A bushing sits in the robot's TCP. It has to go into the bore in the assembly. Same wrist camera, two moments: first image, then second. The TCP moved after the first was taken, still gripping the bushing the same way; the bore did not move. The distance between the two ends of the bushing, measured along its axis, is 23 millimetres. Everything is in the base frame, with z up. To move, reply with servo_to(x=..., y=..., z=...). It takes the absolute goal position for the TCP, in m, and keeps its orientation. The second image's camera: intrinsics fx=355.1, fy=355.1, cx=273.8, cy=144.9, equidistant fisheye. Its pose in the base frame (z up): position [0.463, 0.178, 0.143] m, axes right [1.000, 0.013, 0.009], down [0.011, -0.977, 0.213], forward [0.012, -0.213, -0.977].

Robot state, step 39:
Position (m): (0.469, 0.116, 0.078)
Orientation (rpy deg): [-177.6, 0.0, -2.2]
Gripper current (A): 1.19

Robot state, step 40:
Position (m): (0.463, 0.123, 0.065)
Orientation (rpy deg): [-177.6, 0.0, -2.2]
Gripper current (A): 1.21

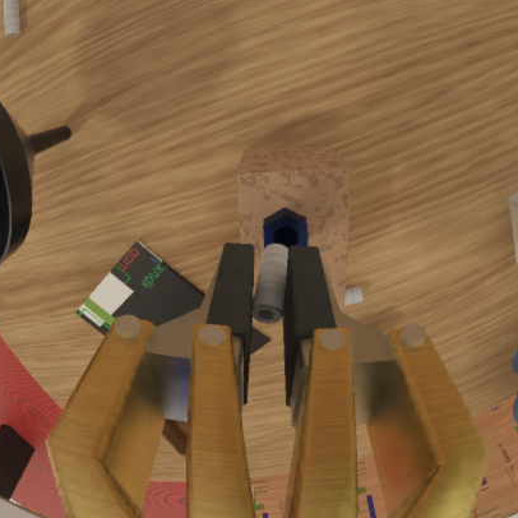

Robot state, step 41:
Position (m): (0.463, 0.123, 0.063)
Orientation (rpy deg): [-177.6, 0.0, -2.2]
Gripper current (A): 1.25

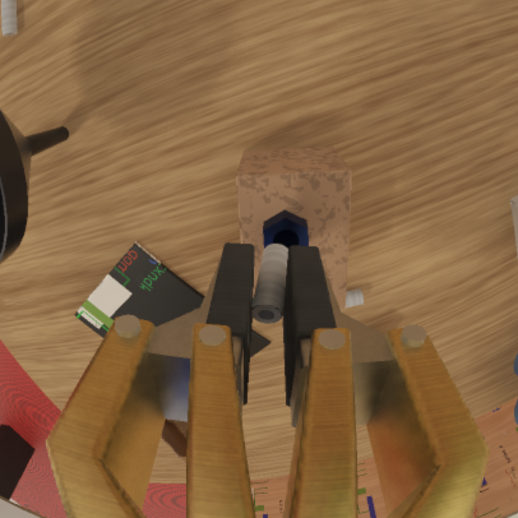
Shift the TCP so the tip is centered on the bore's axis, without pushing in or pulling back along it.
servo_to(x=0.466, y=0.123, z=0.063)

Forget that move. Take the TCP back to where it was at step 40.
servo_to(x=0.463, y=0.123, z=0.065)

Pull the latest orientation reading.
[-177.6, 0.0, -2.2]
